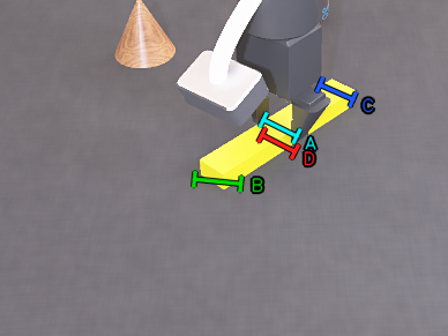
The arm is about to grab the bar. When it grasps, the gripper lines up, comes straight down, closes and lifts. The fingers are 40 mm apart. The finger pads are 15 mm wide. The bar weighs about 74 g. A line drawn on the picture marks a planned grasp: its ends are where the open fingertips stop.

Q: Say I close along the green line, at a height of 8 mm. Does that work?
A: No
